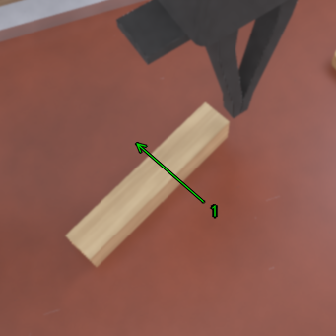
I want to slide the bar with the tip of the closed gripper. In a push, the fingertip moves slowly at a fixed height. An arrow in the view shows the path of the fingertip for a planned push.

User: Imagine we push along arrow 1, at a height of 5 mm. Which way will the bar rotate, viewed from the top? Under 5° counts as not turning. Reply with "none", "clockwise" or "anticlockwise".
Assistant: anticlockwise
